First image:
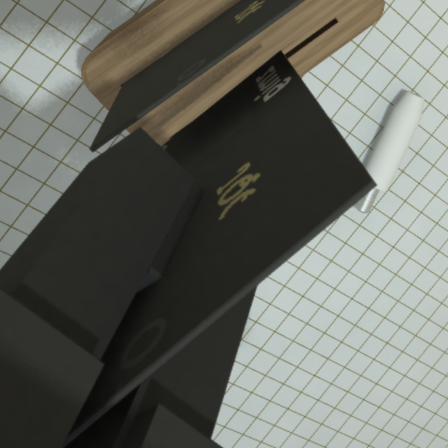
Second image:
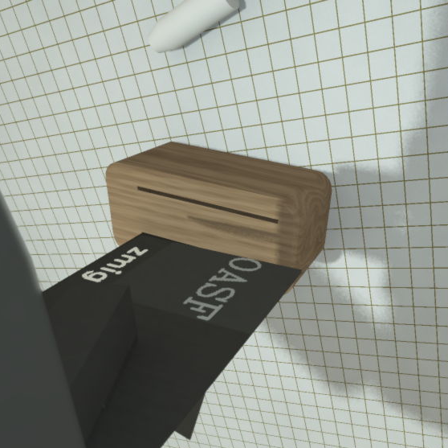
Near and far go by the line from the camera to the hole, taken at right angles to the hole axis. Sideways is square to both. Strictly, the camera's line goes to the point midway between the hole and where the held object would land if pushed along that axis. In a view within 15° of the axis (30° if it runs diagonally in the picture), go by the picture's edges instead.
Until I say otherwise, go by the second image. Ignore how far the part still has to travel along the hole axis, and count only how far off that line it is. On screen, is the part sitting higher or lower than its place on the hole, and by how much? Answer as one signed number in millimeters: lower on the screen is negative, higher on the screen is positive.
-14.6 mm
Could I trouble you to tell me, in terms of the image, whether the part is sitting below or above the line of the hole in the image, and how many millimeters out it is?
Below, 14.6 mm
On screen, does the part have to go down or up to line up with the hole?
Up
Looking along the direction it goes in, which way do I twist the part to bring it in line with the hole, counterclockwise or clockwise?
Twist it 3.1° clockwise.
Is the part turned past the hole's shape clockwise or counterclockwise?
counterclockwise
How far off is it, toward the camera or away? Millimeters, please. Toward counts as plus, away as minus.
+9.2 mm
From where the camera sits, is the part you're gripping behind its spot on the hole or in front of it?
In front
